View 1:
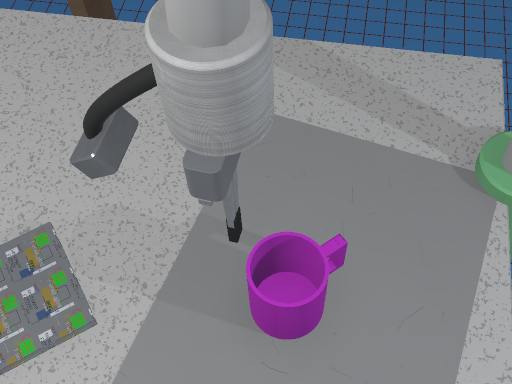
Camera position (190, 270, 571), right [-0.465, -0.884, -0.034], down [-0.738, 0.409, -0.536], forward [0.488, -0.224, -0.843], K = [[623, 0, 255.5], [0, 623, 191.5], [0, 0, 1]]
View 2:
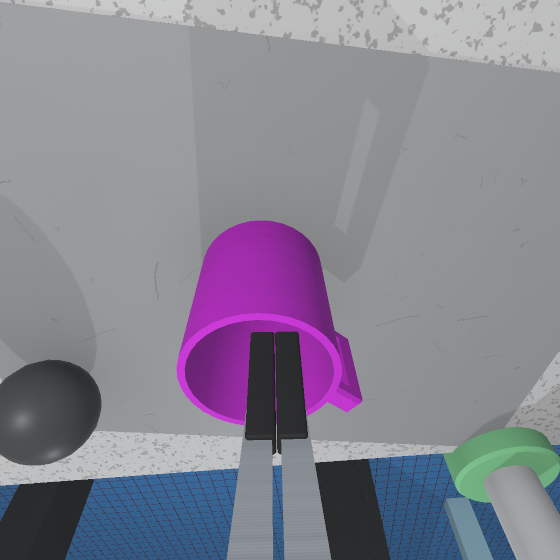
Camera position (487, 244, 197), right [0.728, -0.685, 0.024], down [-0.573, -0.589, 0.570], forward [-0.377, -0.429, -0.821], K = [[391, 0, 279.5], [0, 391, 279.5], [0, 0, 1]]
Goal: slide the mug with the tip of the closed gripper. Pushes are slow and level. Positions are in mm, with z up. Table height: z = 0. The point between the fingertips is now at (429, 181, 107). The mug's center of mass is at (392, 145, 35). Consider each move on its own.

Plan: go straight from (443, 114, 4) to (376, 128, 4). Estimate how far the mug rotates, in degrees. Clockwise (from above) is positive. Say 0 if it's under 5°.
41

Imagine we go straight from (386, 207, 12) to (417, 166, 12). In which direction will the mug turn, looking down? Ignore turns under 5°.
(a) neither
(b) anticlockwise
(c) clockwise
c

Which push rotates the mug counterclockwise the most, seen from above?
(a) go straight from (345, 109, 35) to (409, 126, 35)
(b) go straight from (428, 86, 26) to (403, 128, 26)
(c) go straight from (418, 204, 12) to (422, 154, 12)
(a)

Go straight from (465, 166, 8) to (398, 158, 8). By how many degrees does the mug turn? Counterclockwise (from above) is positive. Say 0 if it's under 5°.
25

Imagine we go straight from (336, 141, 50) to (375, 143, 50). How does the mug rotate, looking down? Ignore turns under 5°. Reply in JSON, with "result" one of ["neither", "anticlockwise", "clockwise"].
{"result": "neither"}

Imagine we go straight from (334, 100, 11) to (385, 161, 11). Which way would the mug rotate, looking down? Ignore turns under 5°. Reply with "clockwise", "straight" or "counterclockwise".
clockwise

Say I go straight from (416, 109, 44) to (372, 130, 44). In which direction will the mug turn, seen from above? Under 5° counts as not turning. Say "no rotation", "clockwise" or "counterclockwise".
clockwise

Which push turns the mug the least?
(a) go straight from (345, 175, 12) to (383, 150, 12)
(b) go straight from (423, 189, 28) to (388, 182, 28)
(a)

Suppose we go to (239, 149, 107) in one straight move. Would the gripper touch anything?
No.

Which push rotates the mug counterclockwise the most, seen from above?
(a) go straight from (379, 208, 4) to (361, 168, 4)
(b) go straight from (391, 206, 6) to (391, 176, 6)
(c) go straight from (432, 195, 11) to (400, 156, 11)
(a)
